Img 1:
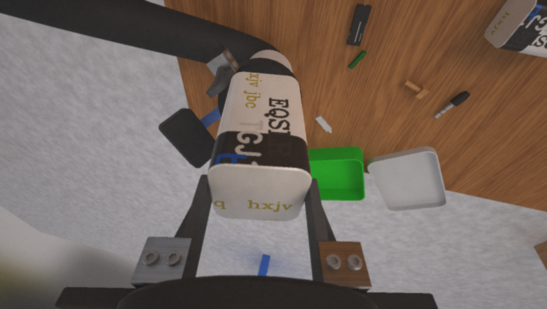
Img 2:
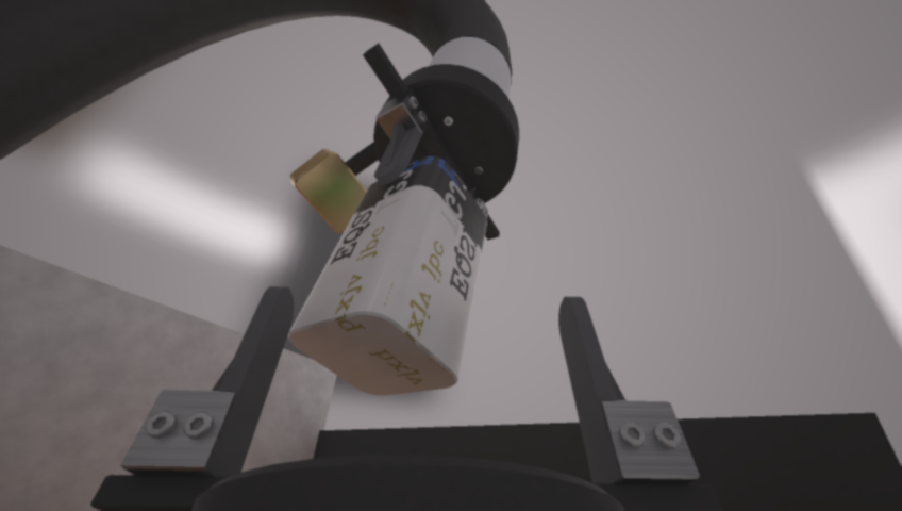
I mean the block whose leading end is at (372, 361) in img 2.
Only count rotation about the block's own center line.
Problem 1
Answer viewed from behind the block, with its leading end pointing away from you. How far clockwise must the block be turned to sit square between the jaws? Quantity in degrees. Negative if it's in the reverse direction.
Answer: -2.7

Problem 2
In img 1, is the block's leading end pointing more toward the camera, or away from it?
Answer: away

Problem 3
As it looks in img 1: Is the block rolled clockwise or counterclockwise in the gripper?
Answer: clockwise

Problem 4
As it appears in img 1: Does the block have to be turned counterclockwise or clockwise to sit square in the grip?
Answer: counterclockwise
